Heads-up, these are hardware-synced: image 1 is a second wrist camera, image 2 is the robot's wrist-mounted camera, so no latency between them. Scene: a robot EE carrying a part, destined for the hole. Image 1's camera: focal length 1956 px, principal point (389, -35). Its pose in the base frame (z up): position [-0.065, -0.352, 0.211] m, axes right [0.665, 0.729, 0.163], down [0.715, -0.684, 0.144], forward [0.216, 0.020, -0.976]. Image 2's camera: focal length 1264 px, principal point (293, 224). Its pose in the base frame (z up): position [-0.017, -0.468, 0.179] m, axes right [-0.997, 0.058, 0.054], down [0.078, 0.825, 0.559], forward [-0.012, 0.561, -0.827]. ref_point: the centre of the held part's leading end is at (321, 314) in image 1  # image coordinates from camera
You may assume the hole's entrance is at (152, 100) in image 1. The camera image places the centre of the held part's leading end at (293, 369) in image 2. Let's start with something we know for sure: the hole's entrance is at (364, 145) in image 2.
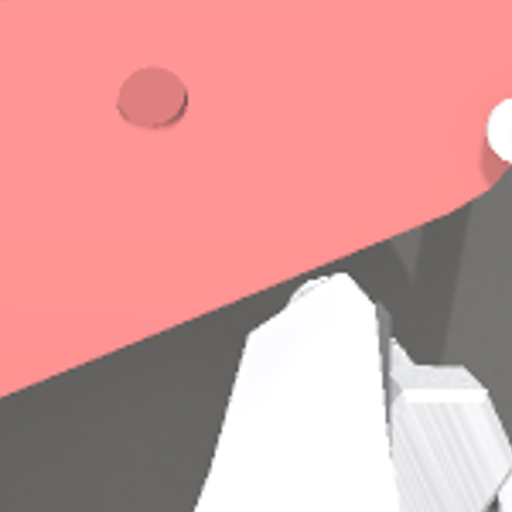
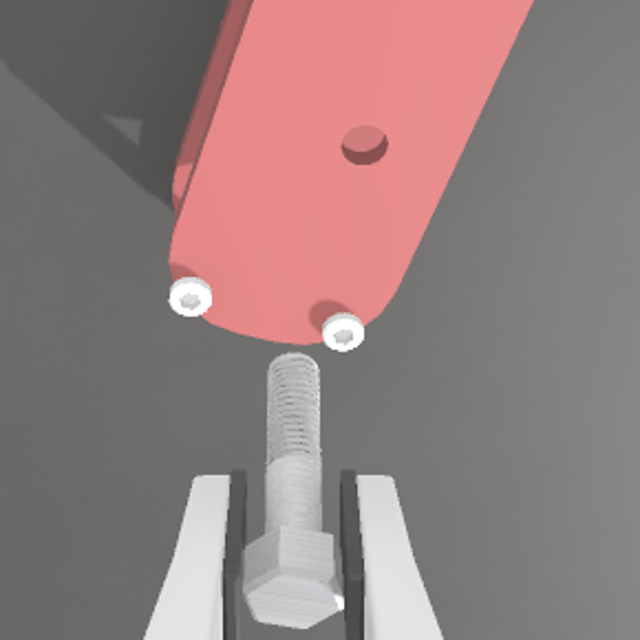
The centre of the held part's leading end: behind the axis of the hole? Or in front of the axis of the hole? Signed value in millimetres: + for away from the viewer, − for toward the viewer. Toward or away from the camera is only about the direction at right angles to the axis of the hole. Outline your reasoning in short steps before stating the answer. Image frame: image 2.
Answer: Image 2: tip at (293, 369), hole at (364, 145)
Image 1: tip at (321, 314), hole at (152, 100)
Let g be the gap along the axis, d the offset away from image 2's camera, and s the offset to the right in image 2
s ≈ -13.0 mm
In image 2 it looks 23.9 mm out along the axis: 0.52 g + 0.85 d + 0.06 s = 23.9
In image 1 it looks 18.7 mm out along the axis: 0.22 g - 0.57 d - 0.79 s = 18.7
Solving: g = 43.9 mm, d = 2.2 mm
=> 2.2
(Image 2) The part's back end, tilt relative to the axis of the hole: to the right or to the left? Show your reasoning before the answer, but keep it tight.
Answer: Tip at (293, 369)
30 mm back along its center line: (293, 589)
If it were straight, that would be at (310, 572)
The difference has a component of 19.9 px to the left
At about 10.29 px/mm, that's 19.9 / 10.29 = 1.9 mm
Its back end leans asin(1.9 / 30) = 4° that way, so its tip points to the right
=> left
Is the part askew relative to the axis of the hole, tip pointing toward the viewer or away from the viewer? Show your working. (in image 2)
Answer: Tip at (293, 369)
30 mm back along its center line: (293, 589)
If it were straight, that would be at (310, 572)
The difference has a component of 16.4 px away from the viewer
At about 6.89 px/mm, that's 16.4 / 6.89 = 2.4 mm
Its back end leans asin(2.4 / 30) = 5° that way, so its tip points toward the viewer
=> toward
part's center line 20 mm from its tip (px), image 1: (390, 403)
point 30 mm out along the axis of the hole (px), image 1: (168, 177)
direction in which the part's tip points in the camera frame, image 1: [-0.26, -0.13, 0.96]
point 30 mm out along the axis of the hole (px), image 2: (388, 267)
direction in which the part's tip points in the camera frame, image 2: [0.00, -0.63, 0.78]
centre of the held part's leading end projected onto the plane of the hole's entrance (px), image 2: (277, 169)
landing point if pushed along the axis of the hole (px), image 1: (264, 171)
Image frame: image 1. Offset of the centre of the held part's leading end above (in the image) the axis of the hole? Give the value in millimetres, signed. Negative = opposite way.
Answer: -7.5
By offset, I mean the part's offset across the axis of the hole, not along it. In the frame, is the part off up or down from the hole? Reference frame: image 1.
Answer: down
